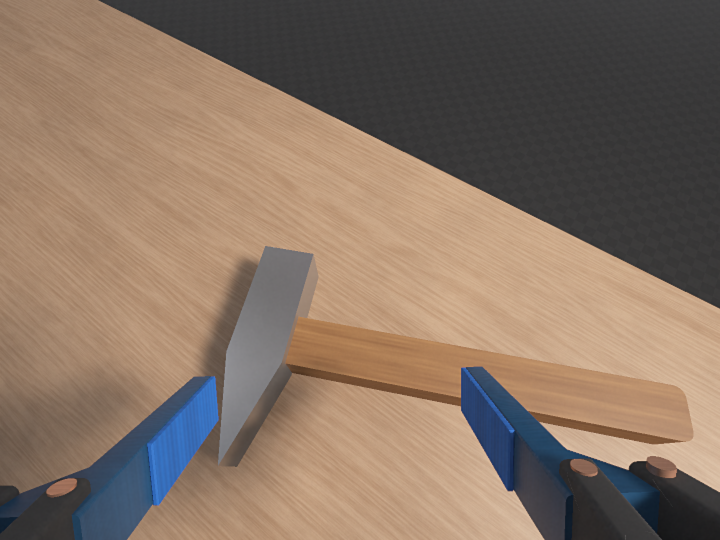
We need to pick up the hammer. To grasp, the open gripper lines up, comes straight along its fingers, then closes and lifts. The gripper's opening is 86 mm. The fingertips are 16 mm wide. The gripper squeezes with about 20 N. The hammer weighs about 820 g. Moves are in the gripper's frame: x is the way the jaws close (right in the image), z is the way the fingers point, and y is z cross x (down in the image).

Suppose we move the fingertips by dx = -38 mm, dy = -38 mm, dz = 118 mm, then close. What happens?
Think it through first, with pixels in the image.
Open fingertips: (219, 261) and (351, 257)
Their height above the table: 19 mm
Way in: clear.
The fingers overlap it by 20 mm from their tips.
Width at the pads: 34 mm
Once gripped, the pads press on it about 5° from head-on.
Weight: about 820 g
Center of mass: (291, 336)
That's more twist than the pads can resist.
Answer: It swings in the fingers, since they grip too far from its center of mass.

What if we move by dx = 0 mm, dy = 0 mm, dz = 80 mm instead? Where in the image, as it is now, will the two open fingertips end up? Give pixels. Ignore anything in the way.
(268, 333) and (420, 327)

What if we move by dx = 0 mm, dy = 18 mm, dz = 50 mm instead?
(257, 387) and (432, 381)

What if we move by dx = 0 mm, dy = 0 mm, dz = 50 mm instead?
(254, 350) and (431, 344)
